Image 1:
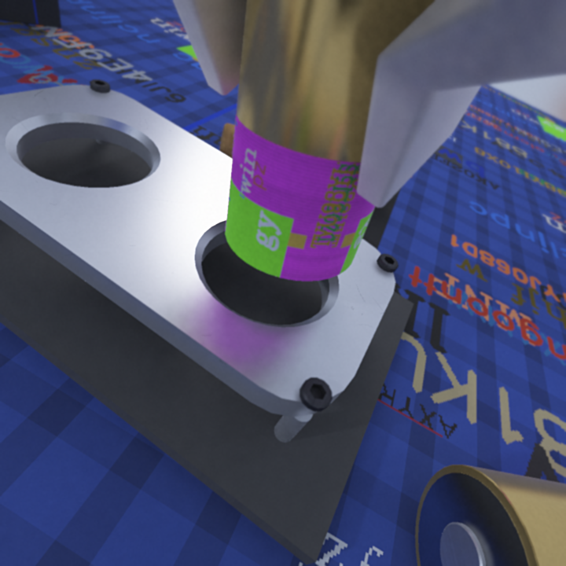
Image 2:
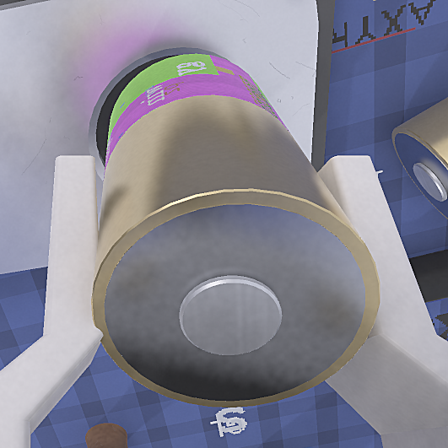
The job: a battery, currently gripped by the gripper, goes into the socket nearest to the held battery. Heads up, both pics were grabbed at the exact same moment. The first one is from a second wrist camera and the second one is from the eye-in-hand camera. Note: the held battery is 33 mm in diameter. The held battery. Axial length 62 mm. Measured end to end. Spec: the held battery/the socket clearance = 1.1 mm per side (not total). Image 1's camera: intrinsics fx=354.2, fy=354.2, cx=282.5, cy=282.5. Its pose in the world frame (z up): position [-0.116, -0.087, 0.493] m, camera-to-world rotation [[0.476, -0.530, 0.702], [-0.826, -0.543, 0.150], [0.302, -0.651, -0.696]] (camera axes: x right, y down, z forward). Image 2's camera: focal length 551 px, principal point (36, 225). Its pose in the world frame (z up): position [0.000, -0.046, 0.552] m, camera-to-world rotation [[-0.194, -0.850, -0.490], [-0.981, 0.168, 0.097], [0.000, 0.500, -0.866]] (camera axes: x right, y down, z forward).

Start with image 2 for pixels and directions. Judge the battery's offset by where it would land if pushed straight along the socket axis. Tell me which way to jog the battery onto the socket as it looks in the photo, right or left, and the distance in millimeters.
Left, 0.6 millimeters
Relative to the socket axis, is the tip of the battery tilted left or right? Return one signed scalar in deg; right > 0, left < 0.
9
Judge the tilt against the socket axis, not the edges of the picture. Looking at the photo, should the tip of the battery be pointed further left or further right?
It should be pointed further left.
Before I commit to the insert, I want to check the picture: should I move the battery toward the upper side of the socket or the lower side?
Move it toward the lower side in the picture.
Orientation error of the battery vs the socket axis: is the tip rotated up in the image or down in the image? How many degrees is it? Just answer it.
up, 1°
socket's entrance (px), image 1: (270, 265)
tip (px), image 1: (290, 238)
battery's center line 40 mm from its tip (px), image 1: (335, 55)
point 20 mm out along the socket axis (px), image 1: (295, 203)
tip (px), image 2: (186, 131)
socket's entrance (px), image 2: (172, 134)
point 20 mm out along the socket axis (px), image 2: (194, 170)
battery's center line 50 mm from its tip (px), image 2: (216, 262)
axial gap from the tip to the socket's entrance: 8.4 mm
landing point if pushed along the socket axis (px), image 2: (177, 118)
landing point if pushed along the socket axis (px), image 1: (281, 261)
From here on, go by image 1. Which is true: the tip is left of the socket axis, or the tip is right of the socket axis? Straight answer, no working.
right
